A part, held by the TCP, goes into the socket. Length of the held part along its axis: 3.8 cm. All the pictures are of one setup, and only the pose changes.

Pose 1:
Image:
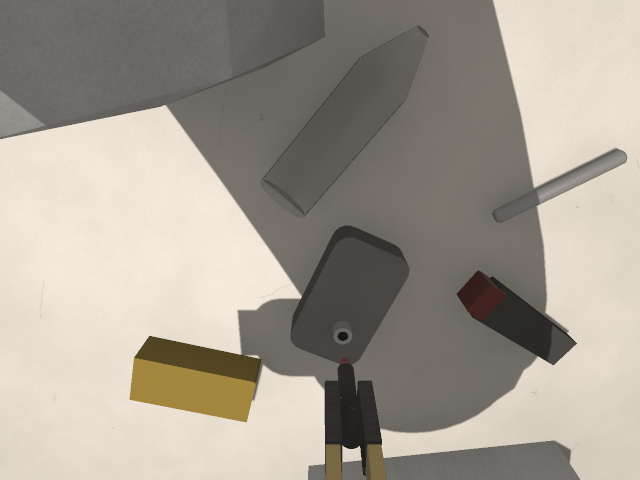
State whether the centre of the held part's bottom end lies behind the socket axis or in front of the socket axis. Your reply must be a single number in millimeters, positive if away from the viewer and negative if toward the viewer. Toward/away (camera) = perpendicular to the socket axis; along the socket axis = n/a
0.0
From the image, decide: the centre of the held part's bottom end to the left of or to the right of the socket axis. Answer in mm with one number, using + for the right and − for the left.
0.0
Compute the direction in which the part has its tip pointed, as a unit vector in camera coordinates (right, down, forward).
[0.00, -0.35, 0.93]

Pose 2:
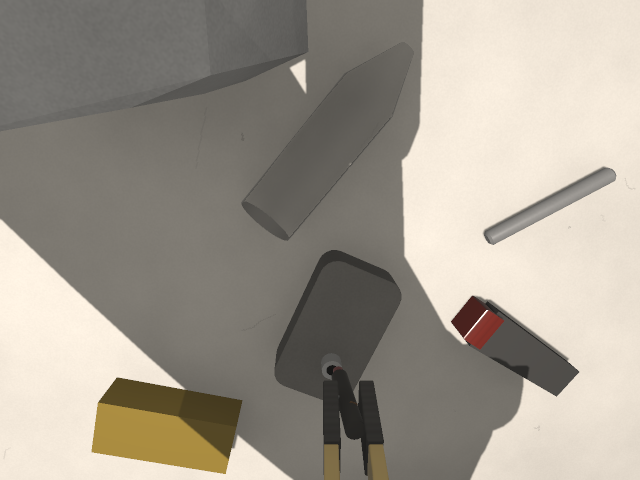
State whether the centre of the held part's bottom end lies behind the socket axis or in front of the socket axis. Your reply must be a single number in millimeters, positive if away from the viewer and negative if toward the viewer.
0.4
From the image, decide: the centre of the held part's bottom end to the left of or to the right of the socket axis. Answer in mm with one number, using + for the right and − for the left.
2.2
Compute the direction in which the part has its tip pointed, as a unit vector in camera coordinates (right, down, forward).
[-0.10, -0.15, 0.98]

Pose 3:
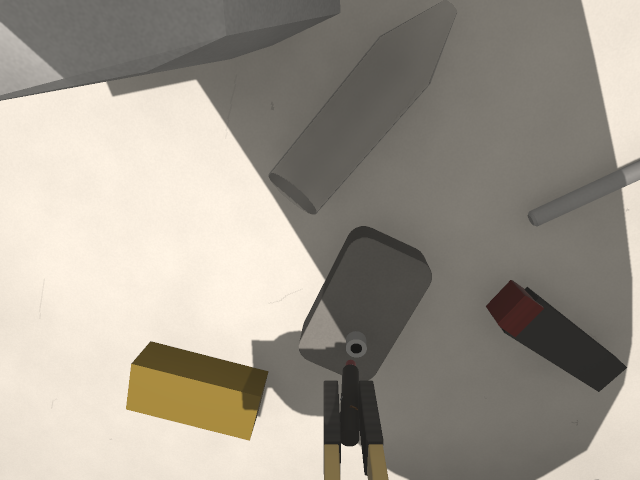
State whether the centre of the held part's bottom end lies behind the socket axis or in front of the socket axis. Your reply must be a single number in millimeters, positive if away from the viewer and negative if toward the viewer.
6.7
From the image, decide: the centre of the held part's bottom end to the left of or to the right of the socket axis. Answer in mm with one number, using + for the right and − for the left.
-2.2
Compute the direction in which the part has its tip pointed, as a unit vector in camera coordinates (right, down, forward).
[0.08, -0.30, 0.95]

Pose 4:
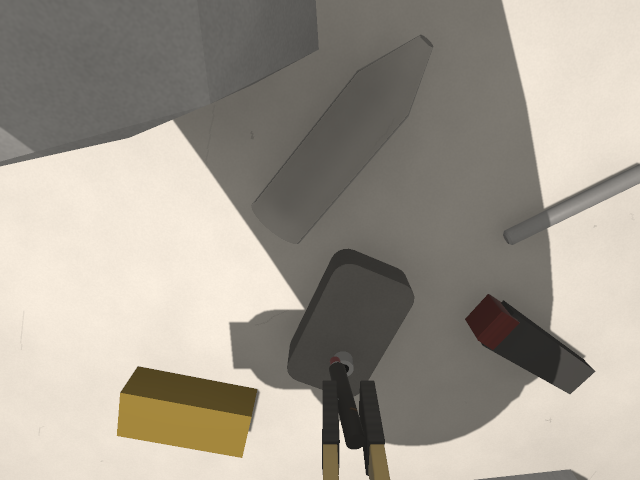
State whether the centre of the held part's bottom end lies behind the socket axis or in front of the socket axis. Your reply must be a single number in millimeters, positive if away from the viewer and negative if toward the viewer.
-5.6
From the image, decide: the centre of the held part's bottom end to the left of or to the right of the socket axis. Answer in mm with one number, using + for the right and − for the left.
-3.2
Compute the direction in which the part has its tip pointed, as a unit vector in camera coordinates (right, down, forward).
[-0.14, -0.38, 0.92]

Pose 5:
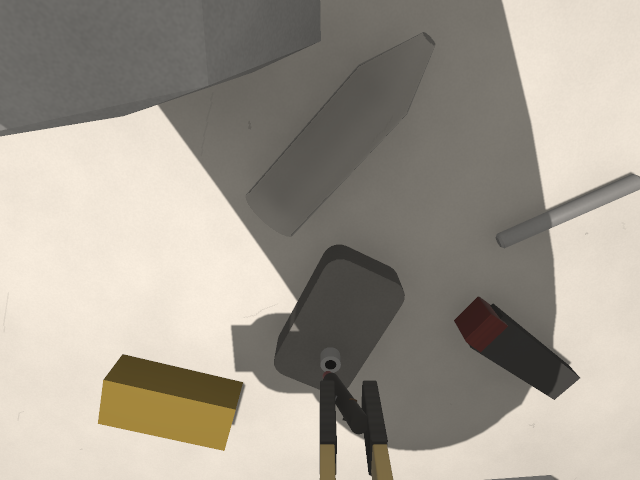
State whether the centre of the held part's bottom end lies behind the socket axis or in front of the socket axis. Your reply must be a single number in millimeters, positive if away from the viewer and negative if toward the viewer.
2.6
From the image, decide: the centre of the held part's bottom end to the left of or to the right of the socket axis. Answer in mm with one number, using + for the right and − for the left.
-1.3
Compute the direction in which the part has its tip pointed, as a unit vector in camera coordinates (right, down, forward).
[-0.24, -0.06, 0.97]

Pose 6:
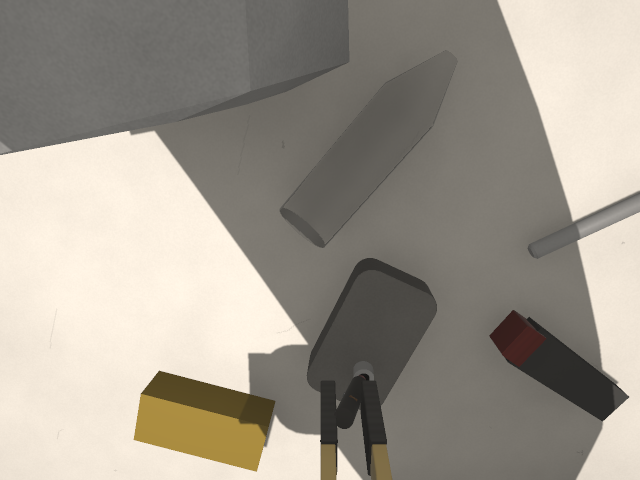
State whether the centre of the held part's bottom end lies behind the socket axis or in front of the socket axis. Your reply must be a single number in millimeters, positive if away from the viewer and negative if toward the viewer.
0.3
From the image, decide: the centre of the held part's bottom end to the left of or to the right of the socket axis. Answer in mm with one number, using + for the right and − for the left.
-1.3
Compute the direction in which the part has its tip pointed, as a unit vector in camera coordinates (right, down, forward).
[0.22, 0.03, 0.97]

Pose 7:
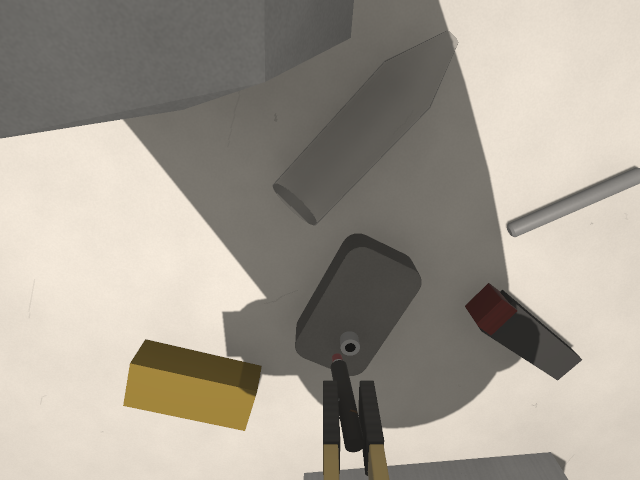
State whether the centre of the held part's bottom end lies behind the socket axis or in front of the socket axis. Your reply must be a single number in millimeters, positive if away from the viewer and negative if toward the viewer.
-4.4
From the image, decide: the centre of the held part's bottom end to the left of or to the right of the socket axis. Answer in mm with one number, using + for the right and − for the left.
-5.7
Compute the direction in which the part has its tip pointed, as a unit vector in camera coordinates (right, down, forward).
[-0.11, -0.45, 0.89]

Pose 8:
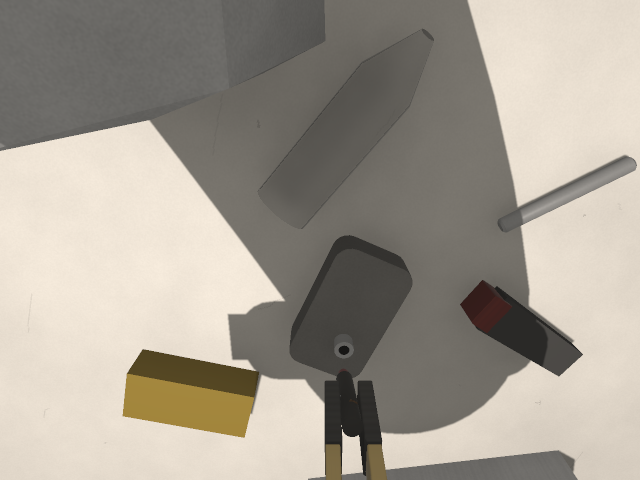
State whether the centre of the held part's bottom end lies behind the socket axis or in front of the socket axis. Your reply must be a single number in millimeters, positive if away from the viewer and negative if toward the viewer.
2.8
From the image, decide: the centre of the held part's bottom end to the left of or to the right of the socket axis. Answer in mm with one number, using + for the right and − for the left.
-1.1
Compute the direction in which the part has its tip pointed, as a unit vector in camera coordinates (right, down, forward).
[-0.02, -0.10, 0.99]
